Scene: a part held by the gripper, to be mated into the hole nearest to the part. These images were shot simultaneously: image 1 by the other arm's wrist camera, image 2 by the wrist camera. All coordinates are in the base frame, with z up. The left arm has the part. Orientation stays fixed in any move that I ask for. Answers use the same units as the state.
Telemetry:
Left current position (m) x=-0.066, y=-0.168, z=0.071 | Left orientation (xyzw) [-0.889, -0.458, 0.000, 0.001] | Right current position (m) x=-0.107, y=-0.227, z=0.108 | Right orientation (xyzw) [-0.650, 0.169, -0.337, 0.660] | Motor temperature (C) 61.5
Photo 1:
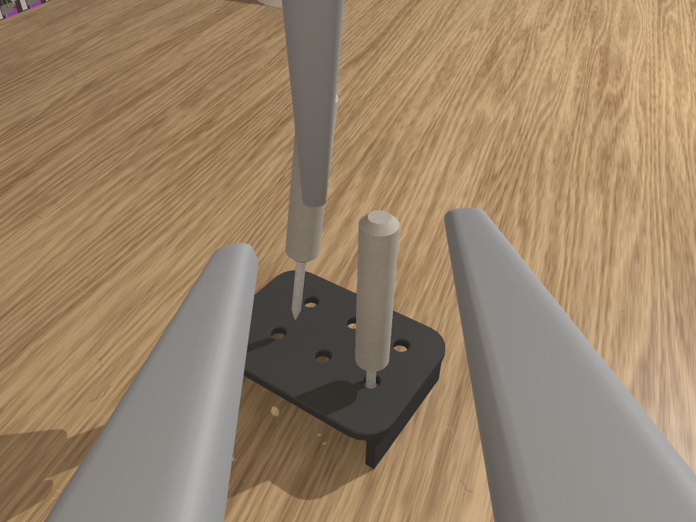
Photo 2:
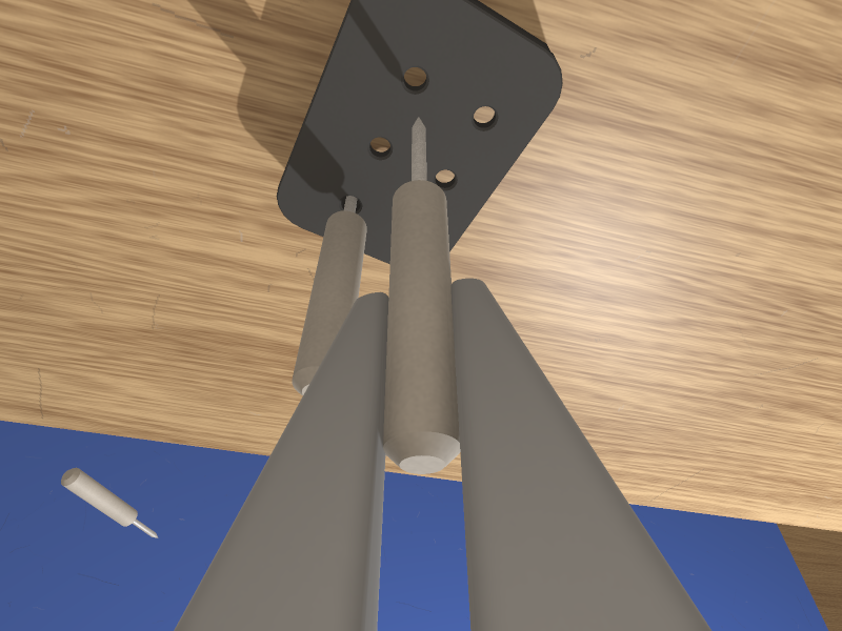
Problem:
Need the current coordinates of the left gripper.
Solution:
x=-0.066, y=-0.168, z=0.071
